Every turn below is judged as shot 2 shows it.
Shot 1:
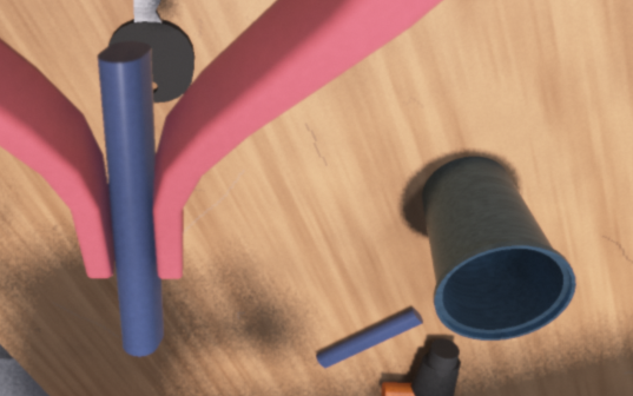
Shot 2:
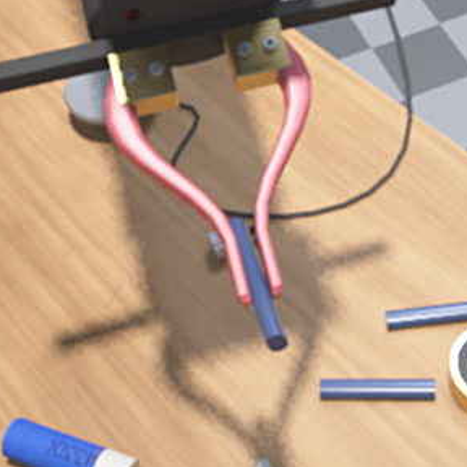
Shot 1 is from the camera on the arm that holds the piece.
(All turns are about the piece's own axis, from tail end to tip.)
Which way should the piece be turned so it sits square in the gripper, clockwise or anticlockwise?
Clockwise
